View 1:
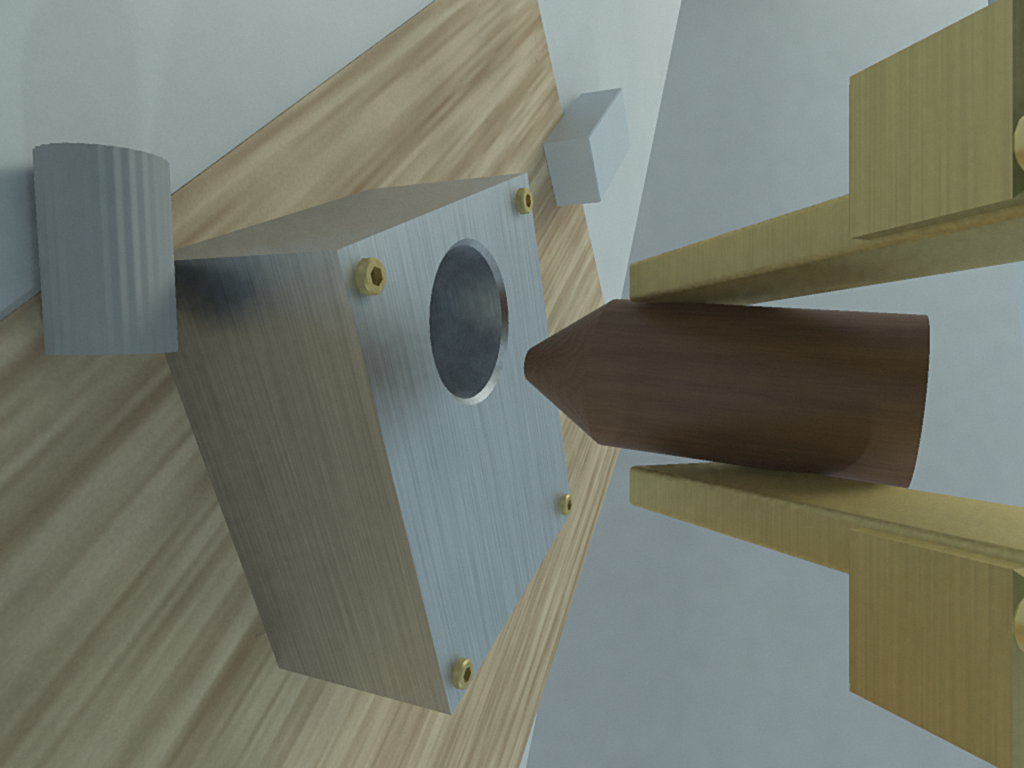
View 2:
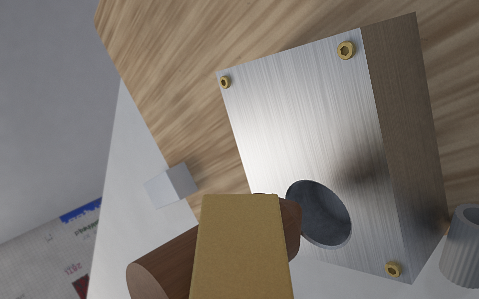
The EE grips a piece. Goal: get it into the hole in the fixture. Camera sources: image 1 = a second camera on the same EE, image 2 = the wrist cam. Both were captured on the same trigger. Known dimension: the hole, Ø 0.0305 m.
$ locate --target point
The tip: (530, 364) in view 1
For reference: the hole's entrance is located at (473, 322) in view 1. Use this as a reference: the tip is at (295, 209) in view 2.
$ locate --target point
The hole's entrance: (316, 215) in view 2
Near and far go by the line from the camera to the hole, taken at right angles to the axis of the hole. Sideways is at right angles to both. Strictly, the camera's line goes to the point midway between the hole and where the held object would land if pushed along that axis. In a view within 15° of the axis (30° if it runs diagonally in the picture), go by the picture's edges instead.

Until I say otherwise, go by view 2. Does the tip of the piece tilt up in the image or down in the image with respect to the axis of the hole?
Down
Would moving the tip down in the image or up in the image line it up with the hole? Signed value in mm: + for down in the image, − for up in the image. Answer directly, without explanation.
7
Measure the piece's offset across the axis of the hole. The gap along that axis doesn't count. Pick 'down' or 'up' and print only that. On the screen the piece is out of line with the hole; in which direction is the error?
up
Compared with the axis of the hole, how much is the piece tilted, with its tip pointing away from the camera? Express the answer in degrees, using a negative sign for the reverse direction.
4
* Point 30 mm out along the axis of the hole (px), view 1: (619, 321)
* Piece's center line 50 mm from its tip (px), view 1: (805, 391)
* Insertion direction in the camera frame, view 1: [-0.90, -0.03, 0.42]
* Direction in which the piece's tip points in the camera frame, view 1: [-0.90, -0.10, 0.42]
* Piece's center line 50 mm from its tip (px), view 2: (197, 277)
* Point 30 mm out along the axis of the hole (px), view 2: (270, 254)
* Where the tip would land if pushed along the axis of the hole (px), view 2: (311, 196)
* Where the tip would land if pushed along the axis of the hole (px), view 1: (480, 363)
